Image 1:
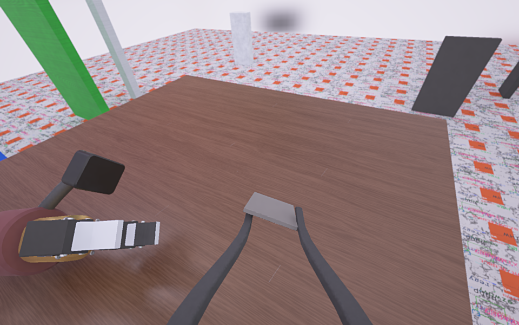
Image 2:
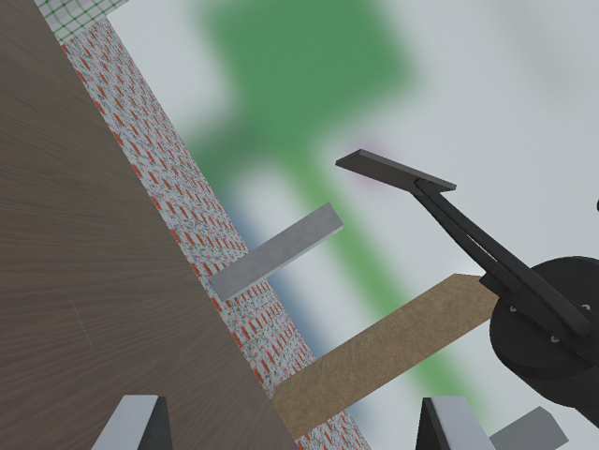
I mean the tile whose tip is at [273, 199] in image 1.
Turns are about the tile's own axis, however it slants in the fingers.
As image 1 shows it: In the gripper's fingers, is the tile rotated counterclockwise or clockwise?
Clockwise
